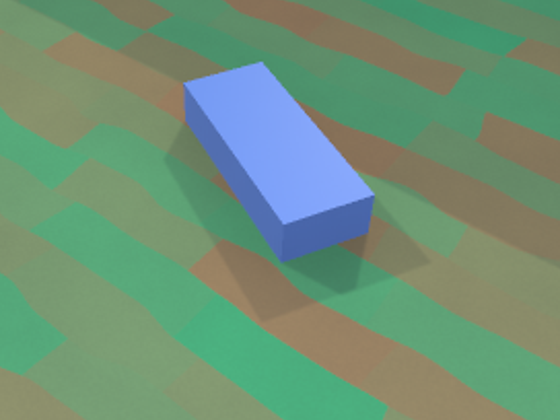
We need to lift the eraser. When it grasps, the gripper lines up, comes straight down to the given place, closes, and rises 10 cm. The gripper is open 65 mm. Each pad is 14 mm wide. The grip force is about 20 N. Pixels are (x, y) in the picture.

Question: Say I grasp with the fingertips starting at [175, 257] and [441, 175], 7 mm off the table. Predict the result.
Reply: It's held firmly, and lifts cleanly.
